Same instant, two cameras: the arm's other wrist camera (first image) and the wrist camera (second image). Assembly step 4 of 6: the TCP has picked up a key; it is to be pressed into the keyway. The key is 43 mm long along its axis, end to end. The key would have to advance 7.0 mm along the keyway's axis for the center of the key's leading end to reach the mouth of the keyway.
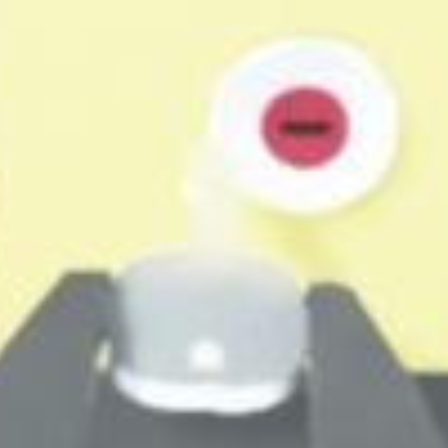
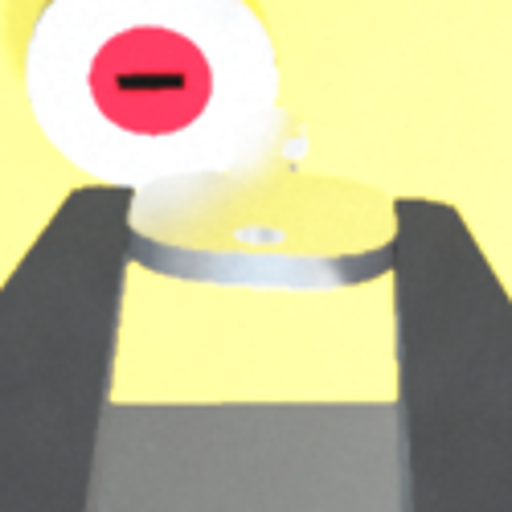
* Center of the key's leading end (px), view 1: (211,145)
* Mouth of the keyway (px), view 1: (305,128)
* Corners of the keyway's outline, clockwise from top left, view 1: (279,121), (331,120), (331,135), (279,135)
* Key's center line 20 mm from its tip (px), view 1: (208,248)
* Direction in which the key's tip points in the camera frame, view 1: [0.00, -0.47, 0.88]
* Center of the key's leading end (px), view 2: (274,117)
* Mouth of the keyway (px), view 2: (150,81)
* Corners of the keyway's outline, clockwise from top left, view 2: (115,72), (185,71), (186,90), (116,91)
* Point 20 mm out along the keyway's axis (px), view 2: (136,182)
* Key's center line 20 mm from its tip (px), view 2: (267,181)
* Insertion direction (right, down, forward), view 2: [0.03, -0.49, 0.87]
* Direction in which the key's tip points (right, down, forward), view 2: [0.05, -0.29, 0.96]
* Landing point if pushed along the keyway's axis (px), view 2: (275,84)
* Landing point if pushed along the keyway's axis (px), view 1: (213,124)

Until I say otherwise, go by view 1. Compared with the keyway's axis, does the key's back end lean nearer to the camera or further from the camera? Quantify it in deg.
Further, 12 degrees

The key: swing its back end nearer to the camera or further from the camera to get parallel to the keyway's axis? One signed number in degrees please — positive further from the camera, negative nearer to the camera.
-12

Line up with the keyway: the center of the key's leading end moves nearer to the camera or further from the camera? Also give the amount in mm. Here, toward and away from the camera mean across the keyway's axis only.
Further, 0.6 mm
